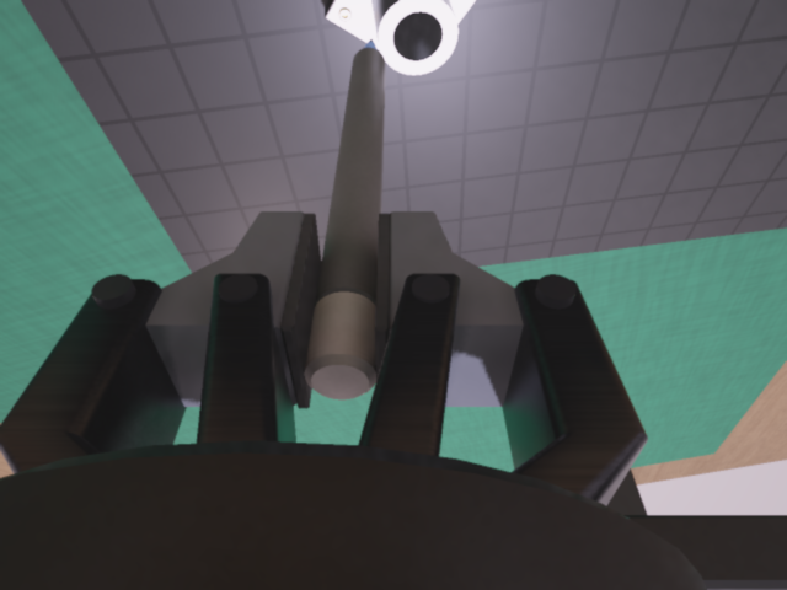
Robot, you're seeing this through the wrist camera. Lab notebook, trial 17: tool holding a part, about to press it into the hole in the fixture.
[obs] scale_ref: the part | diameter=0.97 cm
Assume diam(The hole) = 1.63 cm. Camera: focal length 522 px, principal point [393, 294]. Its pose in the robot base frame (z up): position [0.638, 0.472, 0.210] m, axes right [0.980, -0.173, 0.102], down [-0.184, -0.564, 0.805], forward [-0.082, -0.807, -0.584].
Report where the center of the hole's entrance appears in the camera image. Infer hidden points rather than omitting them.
[417, 37]
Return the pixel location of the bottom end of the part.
[371, 40]
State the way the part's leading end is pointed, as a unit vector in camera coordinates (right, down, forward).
[0.00, -0.69, 0.72]
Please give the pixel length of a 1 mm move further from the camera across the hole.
3.0
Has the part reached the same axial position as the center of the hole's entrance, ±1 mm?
yes
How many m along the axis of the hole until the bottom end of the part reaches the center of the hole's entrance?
0.0002 m
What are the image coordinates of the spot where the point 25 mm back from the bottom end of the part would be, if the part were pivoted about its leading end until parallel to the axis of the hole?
[378, 84]
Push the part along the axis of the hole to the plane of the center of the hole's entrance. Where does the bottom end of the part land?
[371, 39]
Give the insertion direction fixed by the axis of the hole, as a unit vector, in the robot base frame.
[0.00, 0.00, -1.00]
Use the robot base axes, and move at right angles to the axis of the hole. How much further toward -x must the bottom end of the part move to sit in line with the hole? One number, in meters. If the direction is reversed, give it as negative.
-0.0148
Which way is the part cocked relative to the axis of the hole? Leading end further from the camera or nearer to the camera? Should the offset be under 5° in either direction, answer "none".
further
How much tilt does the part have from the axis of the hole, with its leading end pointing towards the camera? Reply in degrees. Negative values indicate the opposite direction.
-11
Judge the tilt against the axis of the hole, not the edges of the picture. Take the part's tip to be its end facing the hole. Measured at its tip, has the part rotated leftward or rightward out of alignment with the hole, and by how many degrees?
Rightward, 4°
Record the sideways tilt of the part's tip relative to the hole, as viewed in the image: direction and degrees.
Right, 4°
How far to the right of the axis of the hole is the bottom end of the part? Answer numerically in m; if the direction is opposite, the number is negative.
-0.0148
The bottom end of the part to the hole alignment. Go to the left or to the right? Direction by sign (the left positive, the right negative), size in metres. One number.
-0.0148
